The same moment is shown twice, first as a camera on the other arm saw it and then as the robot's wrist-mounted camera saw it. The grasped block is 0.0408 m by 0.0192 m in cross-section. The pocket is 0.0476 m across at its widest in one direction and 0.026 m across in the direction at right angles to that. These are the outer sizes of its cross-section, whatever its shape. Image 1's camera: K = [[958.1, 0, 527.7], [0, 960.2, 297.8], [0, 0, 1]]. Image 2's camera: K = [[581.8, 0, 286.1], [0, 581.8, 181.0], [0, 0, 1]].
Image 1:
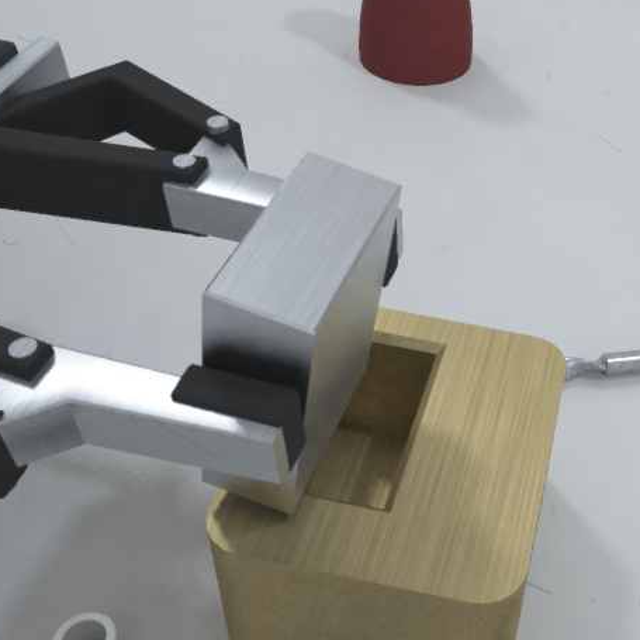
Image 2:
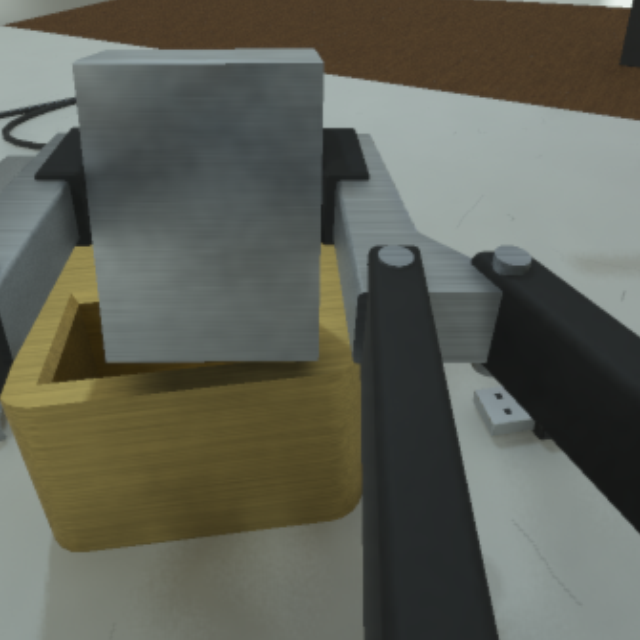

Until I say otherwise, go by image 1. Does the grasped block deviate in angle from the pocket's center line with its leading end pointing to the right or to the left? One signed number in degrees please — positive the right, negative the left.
-7

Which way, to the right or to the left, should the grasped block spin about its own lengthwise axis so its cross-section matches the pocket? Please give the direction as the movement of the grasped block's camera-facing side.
Right

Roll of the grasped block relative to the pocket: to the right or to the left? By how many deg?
Left, 4°

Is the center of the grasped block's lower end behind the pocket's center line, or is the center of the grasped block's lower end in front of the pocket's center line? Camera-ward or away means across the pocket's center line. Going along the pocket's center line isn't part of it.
In front

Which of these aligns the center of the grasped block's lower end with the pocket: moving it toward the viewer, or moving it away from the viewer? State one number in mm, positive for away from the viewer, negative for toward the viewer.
+7

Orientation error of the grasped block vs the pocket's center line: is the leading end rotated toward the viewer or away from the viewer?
Away

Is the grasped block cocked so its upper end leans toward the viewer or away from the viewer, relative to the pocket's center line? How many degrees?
Toward, 7°
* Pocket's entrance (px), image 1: (357, 408)
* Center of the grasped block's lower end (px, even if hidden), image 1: (289, 422)
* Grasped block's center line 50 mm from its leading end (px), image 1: (307, 263)
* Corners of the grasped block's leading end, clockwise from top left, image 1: (289, 344), (362, 371), (290, 512), (206, 481)
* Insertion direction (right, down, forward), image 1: [-0.10, 0.75, 0.66]
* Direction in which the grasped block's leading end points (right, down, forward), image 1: [-0.24, 0.66, 0.71]
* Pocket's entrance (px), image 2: (170, 322)
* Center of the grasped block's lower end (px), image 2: (217, 335)
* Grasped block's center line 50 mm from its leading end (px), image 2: (207, 97)
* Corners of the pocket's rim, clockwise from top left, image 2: (77, 297), (270, 277), (278, 351), (48, 376)
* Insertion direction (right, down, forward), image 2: [0.06, 0.89, 0.46]
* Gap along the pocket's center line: 5 mm
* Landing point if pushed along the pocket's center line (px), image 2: (220, 352)
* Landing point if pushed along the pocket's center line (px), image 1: (290, 436)
